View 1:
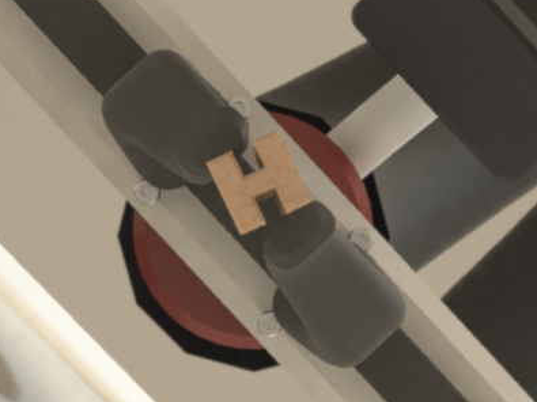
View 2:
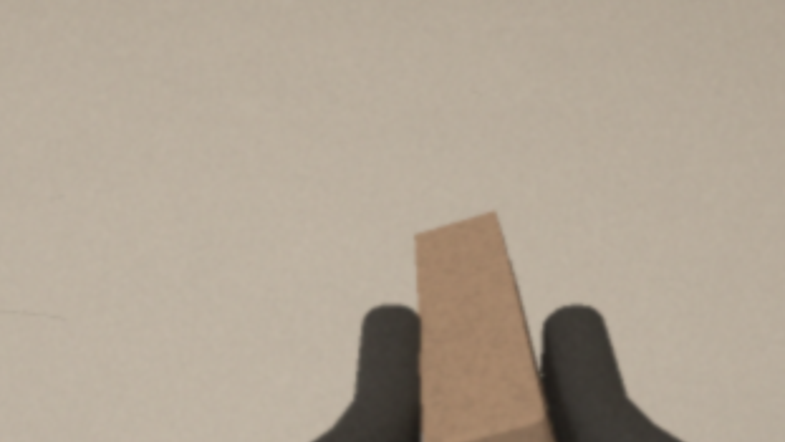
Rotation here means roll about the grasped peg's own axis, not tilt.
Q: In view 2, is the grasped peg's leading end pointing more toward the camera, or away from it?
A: away
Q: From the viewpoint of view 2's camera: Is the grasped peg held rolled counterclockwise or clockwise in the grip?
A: counterclockwise
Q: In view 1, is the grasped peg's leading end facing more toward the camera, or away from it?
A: toward
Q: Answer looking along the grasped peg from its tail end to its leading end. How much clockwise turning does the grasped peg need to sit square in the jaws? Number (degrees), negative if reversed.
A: +17
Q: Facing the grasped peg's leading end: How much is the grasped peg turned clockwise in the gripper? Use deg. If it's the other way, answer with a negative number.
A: +17
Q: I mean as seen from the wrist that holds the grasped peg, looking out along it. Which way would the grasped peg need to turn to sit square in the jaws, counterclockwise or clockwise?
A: clockwise
